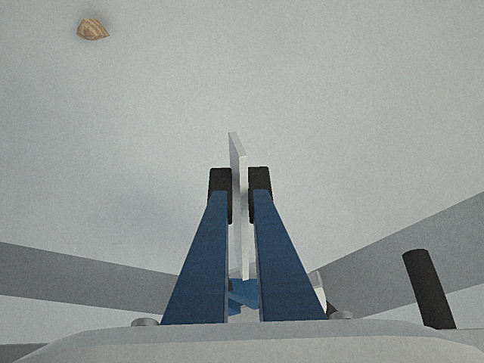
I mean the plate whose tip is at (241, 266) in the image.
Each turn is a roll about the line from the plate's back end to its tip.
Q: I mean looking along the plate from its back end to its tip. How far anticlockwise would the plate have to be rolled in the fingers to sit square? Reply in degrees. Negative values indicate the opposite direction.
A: -13.1

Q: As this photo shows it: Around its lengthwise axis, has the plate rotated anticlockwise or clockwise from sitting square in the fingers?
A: anticlockwise

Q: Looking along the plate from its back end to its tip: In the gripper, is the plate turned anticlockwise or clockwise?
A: anticlockwise
